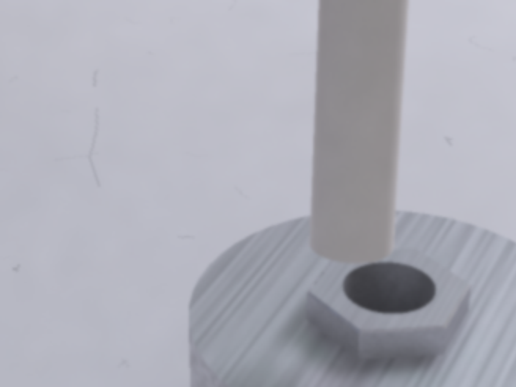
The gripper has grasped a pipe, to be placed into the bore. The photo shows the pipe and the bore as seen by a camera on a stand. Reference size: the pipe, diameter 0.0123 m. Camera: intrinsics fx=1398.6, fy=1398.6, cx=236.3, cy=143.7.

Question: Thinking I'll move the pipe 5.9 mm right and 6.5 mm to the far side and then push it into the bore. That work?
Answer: Not yet. Tilt the pipe's tail end 6 degrees to the near side, pivoting on its lower end. Then make that move, and slide it straight in.
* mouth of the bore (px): (389, 287)
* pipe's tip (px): (351, 244)
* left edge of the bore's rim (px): (342, 284)
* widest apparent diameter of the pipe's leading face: 84 px
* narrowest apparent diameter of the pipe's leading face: 37 px
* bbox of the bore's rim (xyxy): [342, 261, 436, 314]
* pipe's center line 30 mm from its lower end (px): (361, 48)
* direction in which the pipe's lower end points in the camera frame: [-0.01, 0.93, 0.37]
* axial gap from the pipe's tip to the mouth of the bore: 11.4 mm
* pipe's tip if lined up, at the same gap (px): (392, 223)
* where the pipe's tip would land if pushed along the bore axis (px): (349, 309)
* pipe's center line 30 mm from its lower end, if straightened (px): (357, 57)
